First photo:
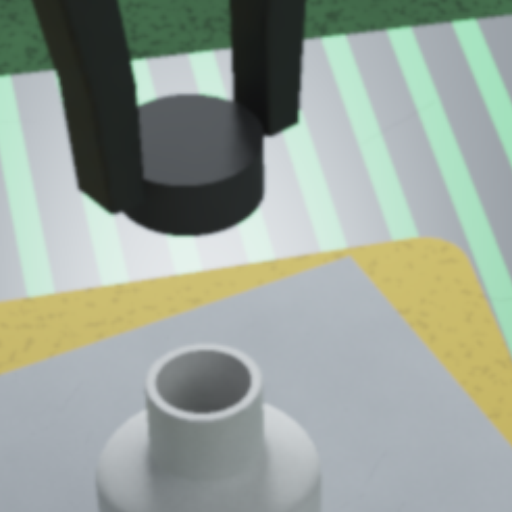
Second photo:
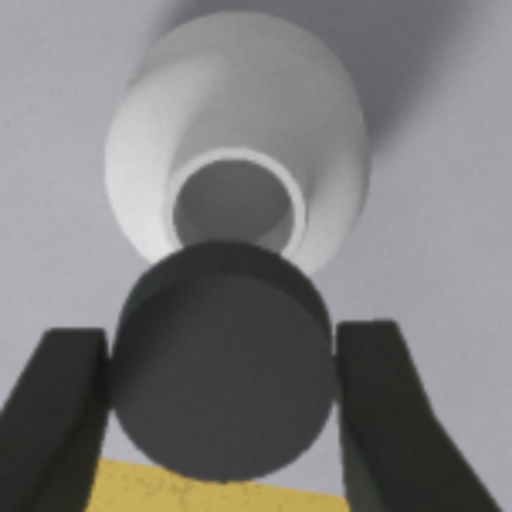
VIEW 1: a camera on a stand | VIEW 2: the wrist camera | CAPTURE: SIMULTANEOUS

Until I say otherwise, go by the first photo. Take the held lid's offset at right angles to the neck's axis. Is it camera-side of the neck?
No.
